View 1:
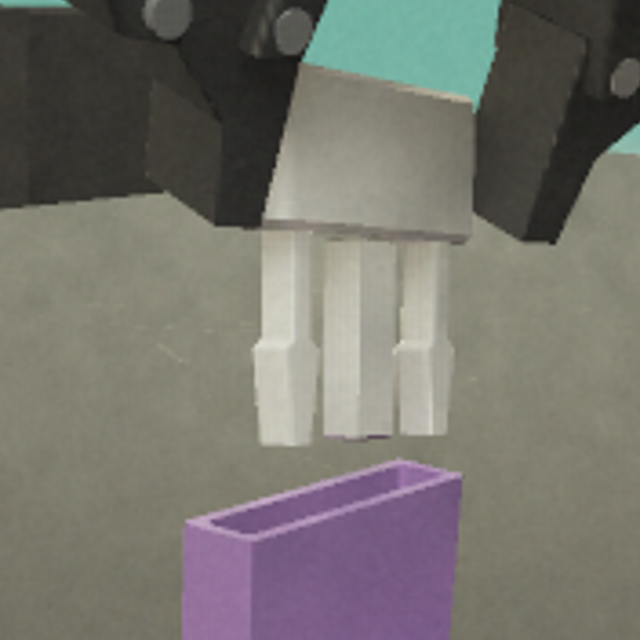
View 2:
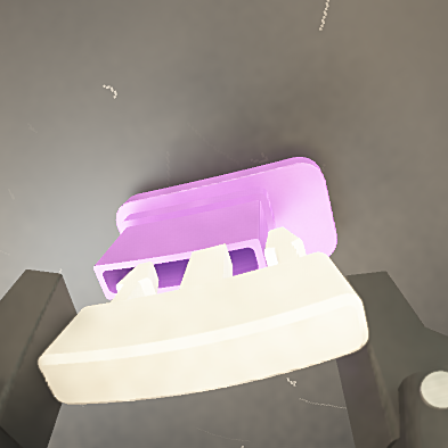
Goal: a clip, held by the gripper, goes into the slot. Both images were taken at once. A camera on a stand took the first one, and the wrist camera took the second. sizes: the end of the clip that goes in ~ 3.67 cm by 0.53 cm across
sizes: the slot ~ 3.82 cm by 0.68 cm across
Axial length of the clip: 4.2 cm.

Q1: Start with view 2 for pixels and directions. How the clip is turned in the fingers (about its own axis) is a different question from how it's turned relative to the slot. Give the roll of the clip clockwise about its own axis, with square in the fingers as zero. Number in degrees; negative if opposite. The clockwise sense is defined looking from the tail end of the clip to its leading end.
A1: -15.2
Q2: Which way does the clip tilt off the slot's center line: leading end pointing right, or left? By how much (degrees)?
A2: 1.0° left
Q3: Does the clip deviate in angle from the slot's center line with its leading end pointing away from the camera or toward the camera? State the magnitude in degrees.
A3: 10.9° away
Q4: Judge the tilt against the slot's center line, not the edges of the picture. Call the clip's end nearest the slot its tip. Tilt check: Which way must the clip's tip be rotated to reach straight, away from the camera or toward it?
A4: The tip must be rotated 10.9° toward the camera.
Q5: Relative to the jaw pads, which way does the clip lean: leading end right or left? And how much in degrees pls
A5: 0.0°
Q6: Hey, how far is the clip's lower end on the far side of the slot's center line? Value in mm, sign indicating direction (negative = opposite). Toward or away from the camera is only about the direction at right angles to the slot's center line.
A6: -9.7
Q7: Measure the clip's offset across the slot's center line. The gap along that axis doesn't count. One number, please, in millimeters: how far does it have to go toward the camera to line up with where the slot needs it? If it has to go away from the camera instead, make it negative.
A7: -9.7 mm
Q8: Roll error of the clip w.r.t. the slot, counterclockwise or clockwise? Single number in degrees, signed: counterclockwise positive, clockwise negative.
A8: 1.4
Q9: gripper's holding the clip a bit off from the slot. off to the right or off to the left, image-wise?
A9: to the right
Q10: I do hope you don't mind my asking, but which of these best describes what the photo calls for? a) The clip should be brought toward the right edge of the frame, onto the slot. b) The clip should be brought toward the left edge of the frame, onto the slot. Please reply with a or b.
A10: b
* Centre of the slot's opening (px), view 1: (332,497)
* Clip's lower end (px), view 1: (358,438)
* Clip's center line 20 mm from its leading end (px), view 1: (360,271)
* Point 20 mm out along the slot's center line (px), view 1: (341,326)
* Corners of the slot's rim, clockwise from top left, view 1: (203,522), (402,463), (446,474), (249,535)
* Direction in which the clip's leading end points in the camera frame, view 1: [-0.01, 0.98, 0.18]
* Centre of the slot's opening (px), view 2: (176,273)
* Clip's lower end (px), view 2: (212,258)
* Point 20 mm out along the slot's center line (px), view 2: (154,324)
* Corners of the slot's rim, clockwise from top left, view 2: (100,271), (253,246), (260,271), (110,293)
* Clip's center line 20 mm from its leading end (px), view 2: (205,296)
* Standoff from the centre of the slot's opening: 4.4 mm
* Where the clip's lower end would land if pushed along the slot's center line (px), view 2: (215,249)
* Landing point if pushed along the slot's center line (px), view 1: (355,473)
